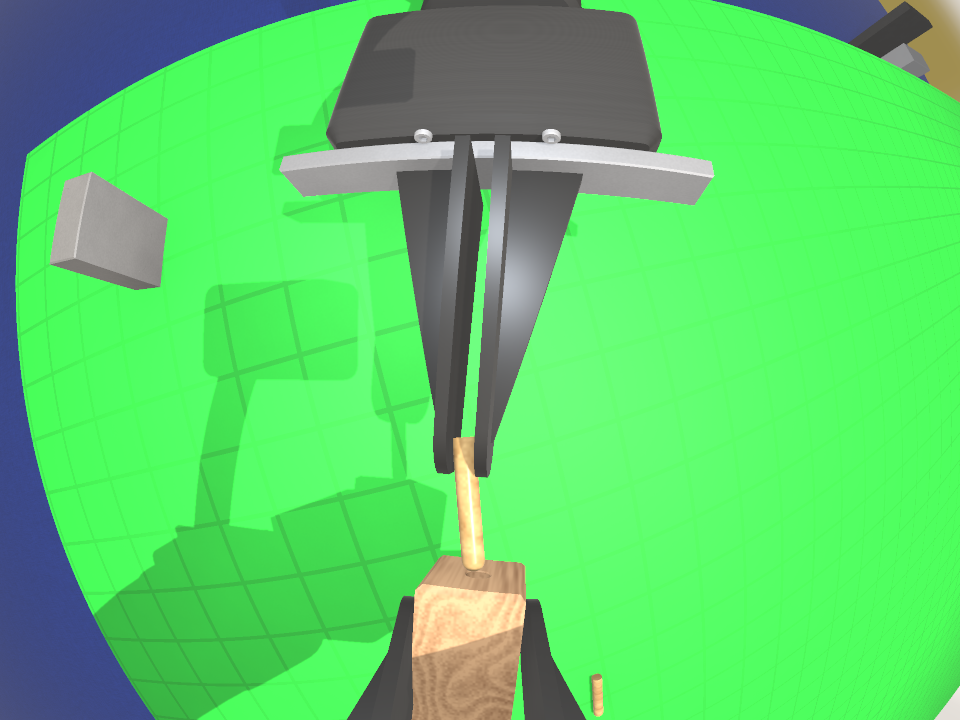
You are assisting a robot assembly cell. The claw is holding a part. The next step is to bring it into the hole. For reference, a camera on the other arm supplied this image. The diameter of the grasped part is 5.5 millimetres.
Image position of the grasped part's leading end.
(474, 570)
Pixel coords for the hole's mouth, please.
(478, 574)
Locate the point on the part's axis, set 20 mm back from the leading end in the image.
(467, 490)
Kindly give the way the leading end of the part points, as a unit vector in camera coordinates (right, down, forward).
[0.08, 0.98, -0.19]
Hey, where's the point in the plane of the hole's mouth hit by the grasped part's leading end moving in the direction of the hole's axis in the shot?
(473, 573)
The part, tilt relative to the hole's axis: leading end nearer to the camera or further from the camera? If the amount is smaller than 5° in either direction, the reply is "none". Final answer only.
none
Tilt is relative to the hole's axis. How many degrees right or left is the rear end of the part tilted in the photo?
9° left.
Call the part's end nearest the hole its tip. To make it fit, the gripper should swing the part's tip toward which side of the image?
Left
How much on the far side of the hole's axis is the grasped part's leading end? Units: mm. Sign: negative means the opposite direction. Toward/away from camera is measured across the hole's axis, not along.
1
